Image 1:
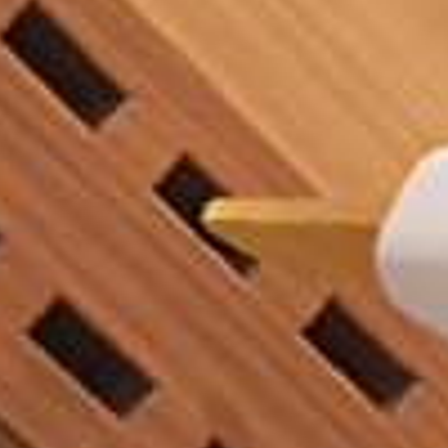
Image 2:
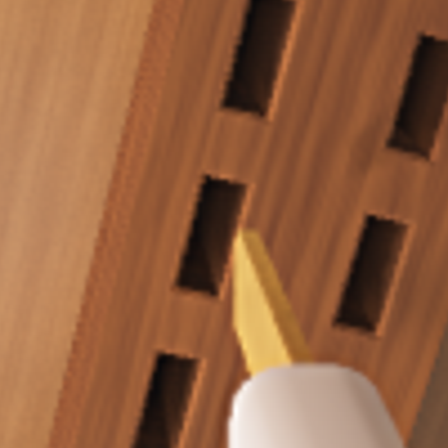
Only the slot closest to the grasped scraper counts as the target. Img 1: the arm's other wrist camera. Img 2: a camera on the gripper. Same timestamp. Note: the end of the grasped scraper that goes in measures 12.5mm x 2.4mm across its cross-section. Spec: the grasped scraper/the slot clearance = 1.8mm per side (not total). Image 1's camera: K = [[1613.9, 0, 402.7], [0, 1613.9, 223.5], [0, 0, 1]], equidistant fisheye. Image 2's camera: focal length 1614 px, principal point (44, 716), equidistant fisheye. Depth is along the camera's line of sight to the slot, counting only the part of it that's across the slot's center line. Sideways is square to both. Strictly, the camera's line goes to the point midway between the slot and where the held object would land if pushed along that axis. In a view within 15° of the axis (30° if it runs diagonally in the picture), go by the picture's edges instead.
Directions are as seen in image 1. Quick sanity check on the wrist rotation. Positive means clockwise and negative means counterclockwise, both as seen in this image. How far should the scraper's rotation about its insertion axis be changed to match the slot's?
13°

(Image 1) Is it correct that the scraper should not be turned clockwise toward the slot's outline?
No

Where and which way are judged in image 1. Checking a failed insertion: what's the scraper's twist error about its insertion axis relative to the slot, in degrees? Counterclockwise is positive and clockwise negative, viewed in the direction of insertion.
13°

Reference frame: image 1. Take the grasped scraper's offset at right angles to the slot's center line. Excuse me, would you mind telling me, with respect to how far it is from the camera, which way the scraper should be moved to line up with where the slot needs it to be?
Farther from the camera

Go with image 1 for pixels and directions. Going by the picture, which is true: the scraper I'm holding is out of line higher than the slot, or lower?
lower

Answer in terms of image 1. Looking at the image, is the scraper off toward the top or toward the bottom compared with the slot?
It's off toward the bottom of the image.
